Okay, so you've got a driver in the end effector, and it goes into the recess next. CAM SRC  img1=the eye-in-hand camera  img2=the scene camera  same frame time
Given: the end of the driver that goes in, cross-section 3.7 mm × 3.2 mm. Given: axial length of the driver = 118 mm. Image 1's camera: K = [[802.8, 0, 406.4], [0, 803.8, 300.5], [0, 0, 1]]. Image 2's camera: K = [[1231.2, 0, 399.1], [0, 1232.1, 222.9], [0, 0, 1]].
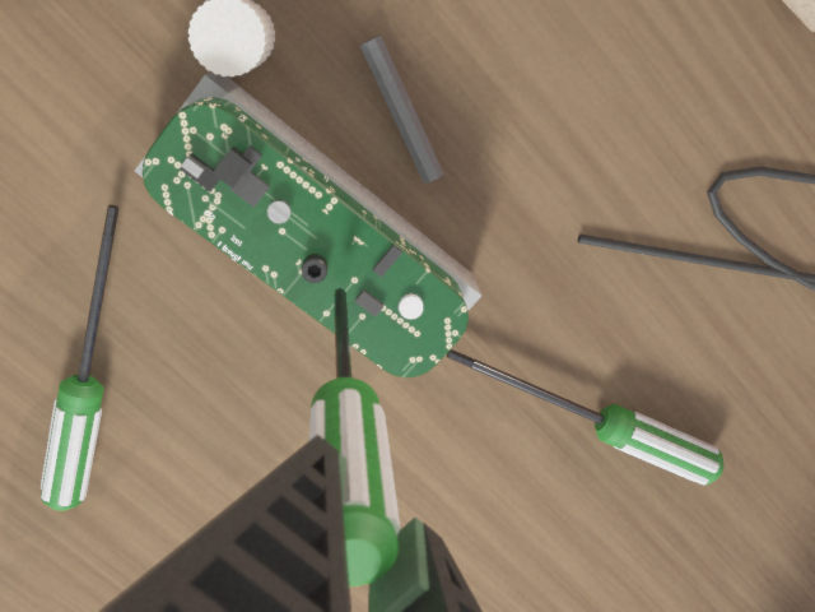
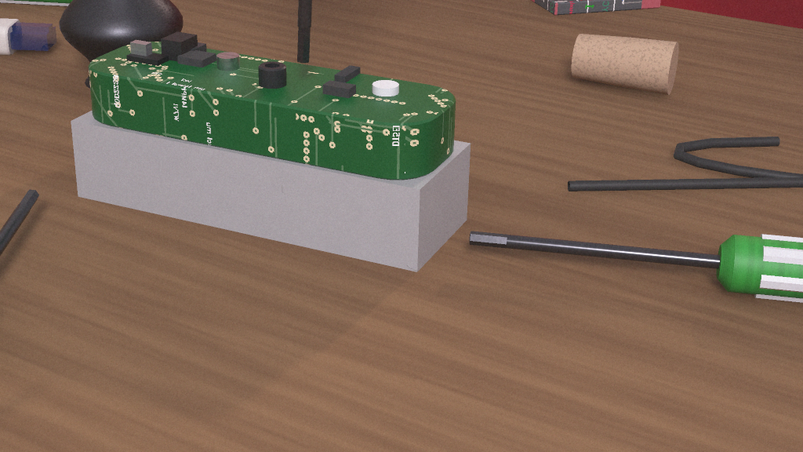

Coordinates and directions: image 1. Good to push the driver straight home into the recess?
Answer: No. Swing the driver's rear end 2 degrees left, pivoting on its tip. Turn it 5 degrees counterclockwise, as seen from its rear end. Shift the driver 8 mm left and 5 mm towards the camera. Then guide it straight in.
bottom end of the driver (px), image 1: (339, 293)
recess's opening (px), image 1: (314, 271)
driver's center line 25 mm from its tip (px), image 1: (341, 327)
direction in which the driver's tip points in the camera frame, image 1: [-0.09, -0.37, 0.92]
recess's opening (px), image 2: (272, 65)
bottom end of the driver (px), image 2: (303, 61)
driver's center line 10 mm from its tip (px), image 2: (304, 26)
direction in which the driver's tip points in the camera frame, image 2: [-0.07, 0.89, 0.44]
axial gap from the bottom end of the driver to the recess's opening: 3 mm
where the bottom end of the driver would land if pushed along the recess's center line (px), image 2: (303, 70)
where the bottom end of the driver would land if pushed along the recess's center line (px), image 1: (340, 290)
